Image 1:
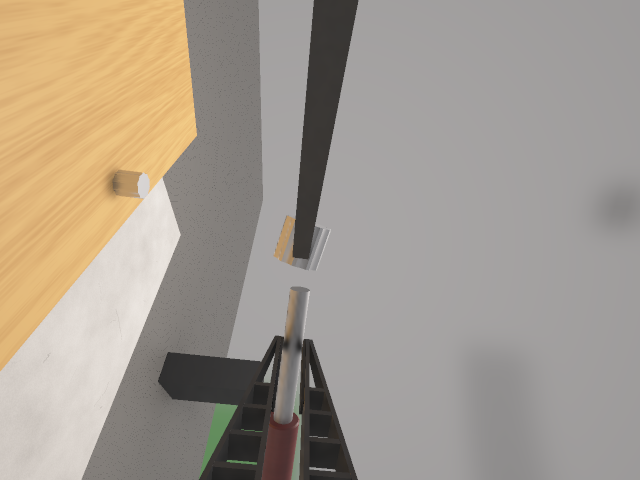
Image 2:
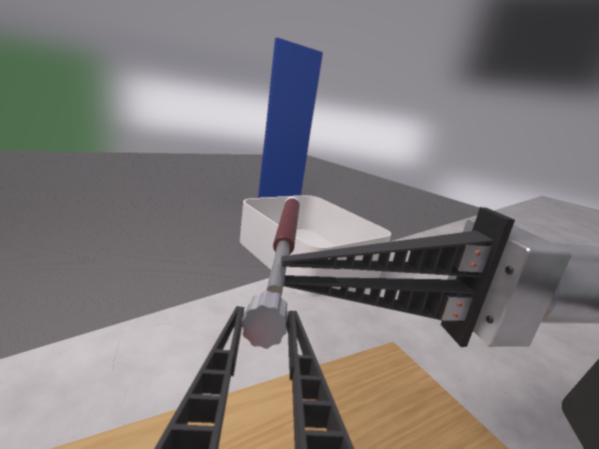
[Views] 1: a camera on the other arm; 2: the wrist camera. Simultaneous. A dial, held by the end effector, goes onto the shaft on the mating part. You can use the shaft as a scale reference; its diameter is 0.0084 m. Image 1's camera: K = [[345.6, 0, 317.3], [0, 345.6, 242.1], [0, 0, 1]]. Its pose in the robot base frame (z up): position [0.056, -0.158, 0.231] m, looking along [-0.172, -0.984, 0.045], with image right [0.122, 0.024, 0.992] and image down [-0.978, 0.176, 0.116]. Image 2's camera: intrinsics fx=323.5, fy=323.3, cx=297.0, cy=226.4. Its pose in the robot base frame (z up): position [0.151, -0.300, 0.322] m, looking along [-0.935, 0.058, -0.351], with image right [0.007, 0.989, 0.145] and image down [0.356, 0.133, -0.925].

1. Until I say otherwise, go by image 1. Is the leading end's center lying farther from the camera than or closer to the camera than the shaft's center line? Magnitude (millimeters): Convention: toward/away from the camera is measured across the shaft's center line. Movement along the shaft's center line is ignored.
farther, 1.2 mm

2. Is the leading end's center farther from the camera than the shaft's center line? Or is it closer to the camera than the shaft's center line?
farther

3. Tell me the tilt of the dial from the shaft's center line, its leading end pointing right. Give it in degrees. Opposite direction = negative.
-11
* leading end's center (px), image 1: x=295, y=262
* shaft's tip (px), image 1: x=300, y=289
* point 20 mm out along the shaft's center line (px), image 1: x=306, y=242
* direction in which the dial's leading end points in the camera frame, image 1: [-0.33, 0.94, 0.11]
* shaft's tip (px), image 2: x=274, y=292
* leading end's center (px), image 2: x=268, y=310
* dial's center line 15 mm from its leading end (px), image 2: x=264, y=324
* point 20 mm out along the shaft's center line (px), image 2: x=269, y=315
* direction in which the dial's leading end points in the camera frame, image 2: [0.01, -0.15, 0.99]
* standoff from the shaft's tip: 11.0 mm
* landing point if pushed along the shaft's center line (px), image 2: x=270, y=297
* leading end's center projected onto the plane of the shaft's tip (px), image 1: x=292, y=287
